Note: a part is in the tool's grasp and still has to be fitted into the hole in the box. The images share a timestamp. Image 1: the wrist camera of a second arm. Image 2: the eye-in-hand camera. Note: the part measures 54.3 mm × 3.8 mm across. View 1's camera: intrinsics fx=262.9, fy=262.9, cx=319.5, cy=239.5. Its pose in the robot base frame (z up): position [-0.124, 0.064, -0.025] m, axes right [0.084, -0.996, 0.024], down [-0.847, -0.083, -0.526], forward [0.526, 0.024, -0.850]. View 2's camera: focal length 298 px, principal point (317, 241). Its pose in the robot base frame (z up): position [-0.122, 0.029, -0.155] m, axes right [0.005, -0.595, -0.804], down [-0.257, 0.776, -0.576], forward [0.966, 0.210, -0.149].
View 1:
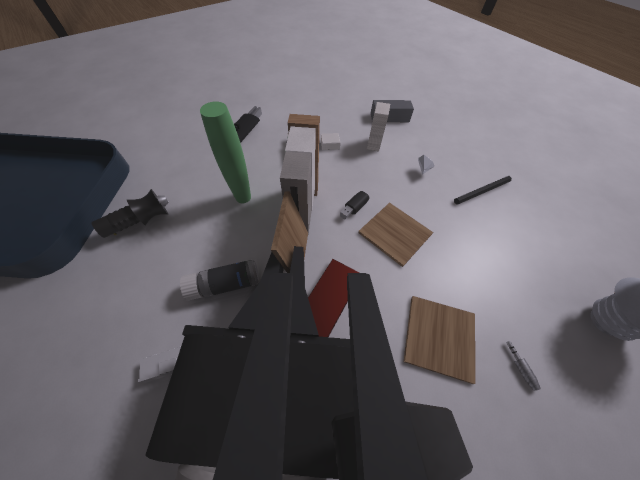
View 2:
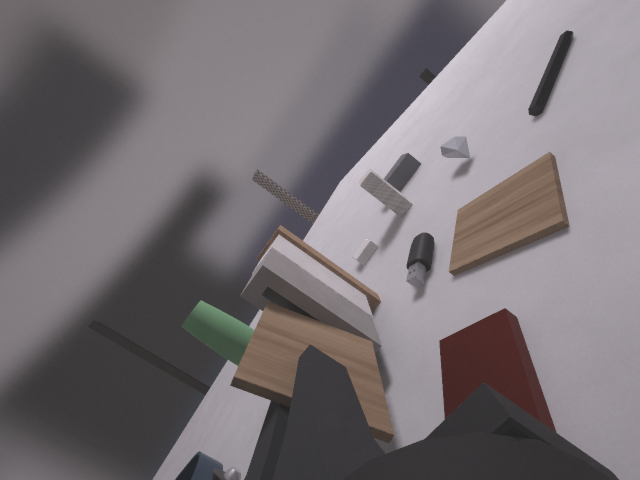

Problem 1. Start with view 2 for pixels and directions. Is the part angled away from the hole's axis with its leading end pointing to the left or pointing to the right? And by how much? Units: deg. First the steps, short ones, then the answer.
Leading end at (318, 324)
10 mm back along its center line: (318, 336)
If it were straight, that would be at (318, 336)
The difference has a component of 0.7 px to the left
At about 2.22 px/mm, that's 0.7 / 2.22 = 0.3 mm
Its tail end leans asin(0.3 / 10) = 2° that way, so its leading end points to the right
Answer: 2° right
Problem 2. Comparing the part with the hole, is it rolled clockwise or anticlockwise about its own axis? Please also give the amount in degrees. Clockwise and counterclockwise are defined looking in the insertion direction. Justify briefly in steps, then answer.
Across its leading end, its midline runs from (266, 304) to (370, 344)
Matched to the hole, that would run from (272, 293) to (362, 355)
So it's rolled about 15° anticlockwise
Answer: 15° anticlockwise
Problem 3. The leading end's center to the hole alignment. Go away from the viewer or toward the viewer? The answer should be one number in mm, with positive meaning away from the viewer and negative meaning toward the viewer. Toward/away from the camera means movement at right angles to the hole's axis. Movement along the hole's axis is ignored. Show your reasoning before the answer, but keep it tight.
View 2: leading end at (318, 324), hole at (311, 322)
View 1: leading end at (297, 214), hole at (295, 210)
Let g be the gap along the axis, d the offset away from view 2's camera, and s the offset to the right in view 2
s ≈ 3.4 mm
In view 2 it looks 1.1 mm out along the axis: 0.5 g + 0.87 d - 0.02 s = 1.1
In view 1 it looks 3.0 mm out along the axis: 0.79 g + 0.42 d + 0.44 s = 3.0
Solving: g = 1.7 mm, d = 0.4 mm
Answer: -0.4
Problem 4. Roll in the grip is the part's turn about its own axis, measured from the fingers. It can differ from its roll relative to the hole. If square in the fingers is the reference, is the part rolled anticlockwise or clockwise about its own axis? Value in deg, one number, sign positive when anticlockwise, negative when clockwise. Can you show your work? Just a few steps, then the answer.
Across its leading end, its midline runs from (266, 304) to (370, 344)
Square in the fingers, that would run from (272, 293) to (362, 355)
So it's rolled about 14° anticlockwise
Answer: 14
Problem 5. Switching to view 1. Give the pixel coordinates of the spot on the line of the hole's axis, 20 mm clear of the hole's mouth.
(292, 230)
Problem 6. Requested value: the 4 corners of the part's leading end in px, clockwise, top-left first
(284, 191), (289, 190), (308, 233), (304, 233)
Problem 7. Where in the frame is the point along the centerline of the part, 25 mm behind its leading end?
(292, 239)
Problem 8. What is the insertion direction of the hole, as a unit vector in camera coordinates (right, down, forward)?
[0.08, -0.85, 0.53]
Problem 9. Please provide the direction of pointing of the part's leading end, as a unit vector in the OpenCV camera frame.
[0.10, -0.83, 0.55]
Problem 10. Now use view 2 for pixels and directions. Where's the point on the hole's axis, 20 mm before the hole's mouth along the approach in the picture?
(310, 346)
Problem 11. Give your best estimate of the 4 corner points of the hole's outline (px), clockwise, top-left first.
(267, 286), (360, 348), (353, 355), (261, 294)
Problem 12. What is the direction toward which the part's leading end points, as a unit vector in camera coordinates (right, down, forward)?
[0.04, -0.25, 0.97]
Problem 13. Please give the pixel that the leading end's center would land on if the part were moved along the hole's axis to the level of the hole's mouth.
(318, 323)
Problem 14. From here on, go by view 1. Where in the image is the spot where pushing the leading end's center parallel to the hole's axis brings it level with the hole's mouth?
(297, 212)
